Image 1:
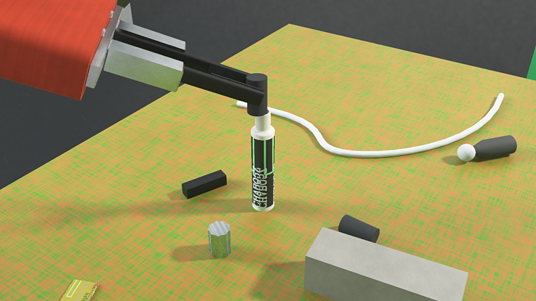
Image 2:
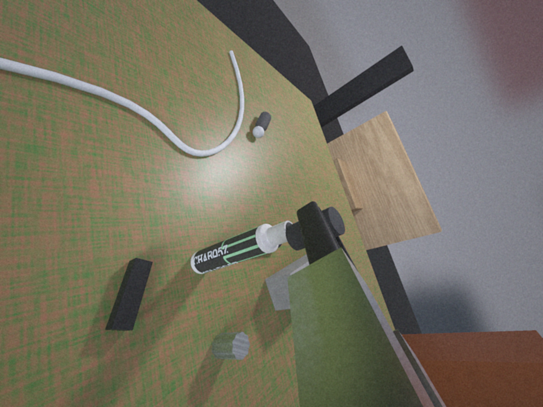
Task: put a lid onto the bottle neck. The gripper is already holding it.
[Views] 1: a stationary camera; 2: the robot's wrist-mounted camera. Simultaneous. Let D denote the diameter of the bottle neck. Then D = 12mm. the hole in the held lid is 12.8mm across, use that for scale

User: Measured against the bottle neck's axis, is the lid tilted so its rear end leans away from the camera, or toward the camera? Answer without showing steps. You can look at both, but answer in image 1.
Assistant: Away

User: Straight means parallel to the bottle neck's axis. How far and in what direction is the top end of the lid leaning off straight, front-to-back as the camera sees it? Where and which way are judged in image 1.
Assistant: 4° away from the camera

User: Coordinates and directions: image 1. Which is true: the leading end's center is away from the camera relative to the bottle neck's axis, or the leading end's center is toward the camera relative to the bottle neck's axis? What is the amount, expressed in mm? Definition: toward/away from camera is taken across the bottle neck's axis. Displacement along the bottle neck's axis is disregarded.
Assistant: 3 mm toward

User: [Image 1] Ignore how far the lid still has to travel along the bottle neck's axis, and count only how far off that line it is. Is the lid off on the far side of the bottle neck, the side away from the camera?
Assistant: No

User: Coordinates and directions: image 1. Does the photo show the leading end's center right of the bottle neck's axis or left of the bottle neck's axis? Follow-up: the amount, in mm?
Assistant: 4 mm left
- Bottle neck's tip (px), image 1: (262, 111)
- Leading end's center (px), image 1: (257, 112)
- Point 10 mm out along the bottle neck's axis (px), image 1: (262, 99)
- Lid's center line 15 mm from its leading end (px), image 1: (257, 93)
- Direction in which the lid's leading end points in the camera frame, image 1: [0.00, 0.87, 0.50]
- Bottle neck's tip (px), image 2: (290, 230)
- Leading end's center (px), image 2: (293, 237)
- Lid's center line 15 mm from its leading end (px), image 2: (315, 229)
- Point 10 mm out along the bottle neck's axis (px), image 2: (304, 224)
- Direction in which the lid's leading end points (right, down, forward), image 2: [-0.72, 0.40, 0.57]
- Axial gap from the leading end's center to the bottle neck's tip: 1 mm
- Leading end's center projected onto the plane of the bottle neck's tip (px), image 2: (291, 238)
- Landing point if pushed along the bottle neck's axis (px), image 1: (257, 113)

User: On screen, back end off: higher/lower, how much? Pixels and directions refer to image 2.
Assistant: Higher, 3°

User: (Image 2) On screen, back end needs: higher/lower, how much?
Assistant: Lower, 3°
